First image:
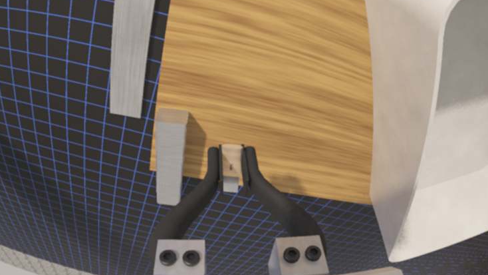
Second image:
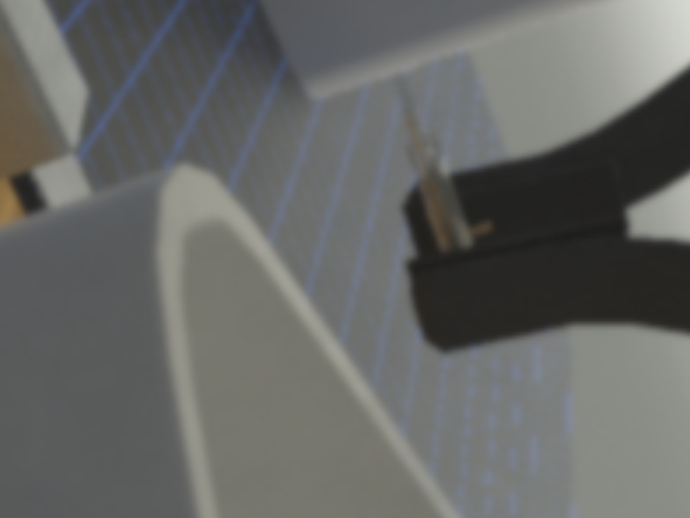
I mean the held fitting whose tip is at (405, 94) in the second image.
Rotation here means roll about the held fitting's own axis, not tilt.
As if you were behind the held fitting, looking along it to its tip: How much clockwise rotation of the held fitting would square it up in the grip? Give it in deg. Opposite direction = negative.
-8
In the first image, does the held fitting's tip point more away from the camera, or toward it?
Away
